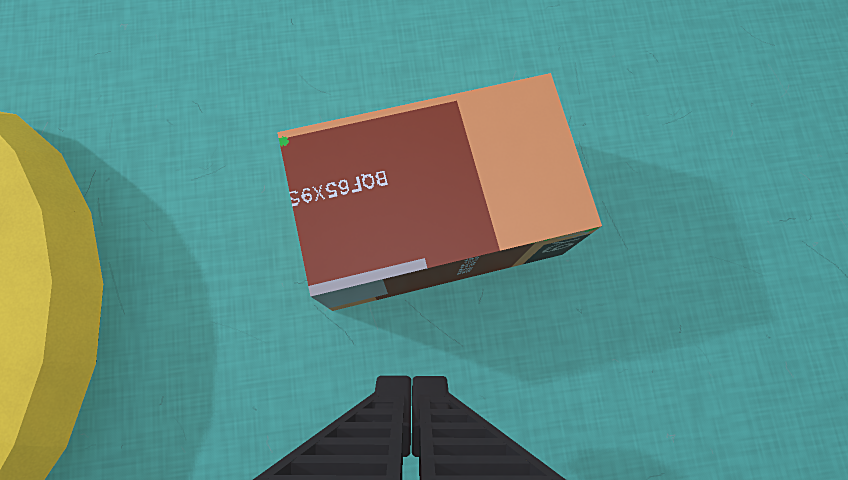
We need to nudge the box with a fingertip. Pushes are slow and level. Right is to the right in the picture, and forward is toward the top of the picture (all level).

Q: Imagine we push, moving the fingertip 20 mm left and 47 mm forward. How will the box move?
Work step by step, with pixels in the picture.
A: The push goes from (411, 390) to (341, 218).
In the picture, it goes mostly up.
The center of mass is at (434, 199). Projected to the push's height, it's at (436, 183).
The push's line passes left of the center of mass.
Pushing up, left of the center of mass, turns it clockwise.
Answer: It slides, and turns clockwise by about 25° (seen from above).
